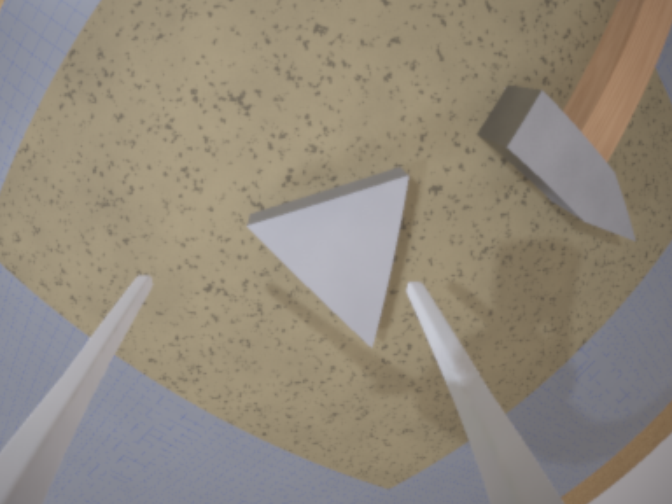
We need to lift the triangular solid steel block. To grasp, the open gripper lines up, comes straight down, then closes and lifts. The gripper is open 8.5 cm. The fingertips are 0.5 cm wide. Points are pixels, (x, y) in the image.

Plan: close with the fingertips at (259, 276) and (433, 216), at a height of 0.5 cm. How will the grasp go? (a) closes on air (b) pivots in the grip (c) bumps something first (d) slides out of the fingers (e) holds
e
